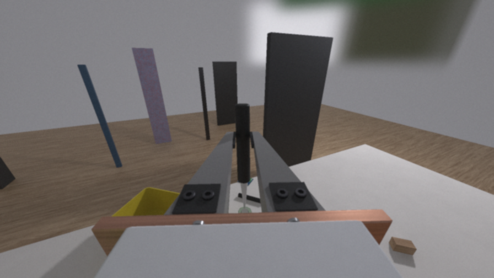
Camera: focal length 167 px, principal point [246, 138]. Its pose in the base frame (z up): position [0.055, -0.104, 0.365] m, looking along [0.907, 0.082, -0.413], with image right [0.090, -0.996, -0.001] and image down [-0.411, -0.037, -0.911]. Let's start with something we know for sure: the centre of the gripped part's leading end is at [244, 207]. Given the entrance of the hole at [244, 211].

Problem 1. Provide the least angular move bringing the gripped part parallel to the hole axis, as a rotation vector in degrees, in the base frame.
[1, -4, 0]
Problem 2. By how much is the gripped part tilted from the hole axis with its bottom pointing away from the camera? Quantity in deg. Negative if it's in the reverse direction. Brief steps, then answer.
Bottom at [244, 207]
50 mm back along its center line: [243, 167]
If it were straight, that would be at [244, 169]
The difference has a component of 2.0 px away from the camera
At about 0.59 px/mm, that's 2.0 / 0.59 = 3.4 mm
Its top leans asin(3.4 / 50) = 4° that way, so its bottom points toward the camera
Answer: -4
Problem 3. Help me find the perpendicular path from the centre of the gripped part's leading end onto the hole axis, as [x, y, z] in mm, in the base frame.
[-3.1, -0.6, 0.0]
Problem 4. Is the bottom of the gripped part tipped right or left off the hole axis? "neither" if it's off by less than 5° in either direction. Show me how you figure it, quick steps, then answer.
Bottom at [244, 207]
50 mm back along its center line: [243, 167]
If it were straight, that would be at [244, 169]
The difference has a component of 0.5 px left
At about 1.03 px/mm, that's 0.5 / 1.03 = 0.5 mm
Its top leans asin(0.5 / 50) = 1° that way, so its bottom points right
Answer: neither
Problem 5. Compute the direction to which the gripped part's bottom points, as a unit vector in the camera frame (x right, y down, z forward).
[0.01, 0.94, 0.35]
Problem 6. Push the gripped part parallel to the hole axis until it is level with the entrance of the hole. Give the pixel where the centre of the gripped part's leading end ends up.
[244, 209]
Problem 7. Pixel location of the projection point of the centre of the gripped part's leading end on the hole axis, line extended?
[244, 210]
